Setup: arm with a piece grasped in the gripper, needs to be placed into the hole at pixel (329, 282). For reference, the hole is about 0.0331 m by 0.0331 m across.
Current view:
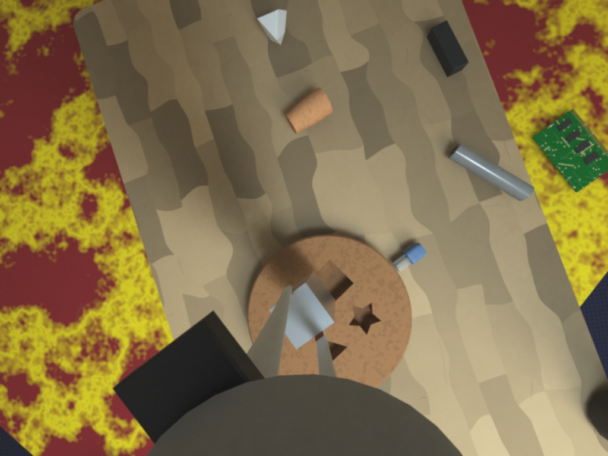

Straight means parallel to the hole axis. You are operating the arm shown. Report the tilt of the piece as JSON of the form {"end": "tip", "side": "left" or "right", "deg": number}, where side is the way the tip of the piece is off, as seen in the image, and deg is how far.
{"end": "tip", "side": "right", "deg": 4}
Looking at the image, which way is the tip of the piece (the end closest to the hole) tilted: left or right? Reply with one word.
right
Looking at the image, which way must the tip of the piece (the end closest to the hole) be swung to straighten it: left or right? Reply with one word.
left
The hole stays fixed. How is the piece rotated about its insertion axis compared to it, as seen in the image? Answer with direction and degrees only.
clockwise 8 degrees
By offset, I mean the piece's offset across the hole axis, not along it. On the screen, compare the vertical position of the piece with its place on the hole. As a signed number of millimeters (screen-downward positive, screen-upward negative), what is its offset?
+7.0 mm
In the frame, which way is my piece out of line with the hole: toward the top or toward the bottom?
bottom
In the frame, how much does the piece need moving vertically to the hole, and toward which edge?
7.0 mm, toward the top edge
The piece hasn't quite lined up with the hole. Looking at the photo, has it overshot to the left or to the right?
It has overshot to the left.
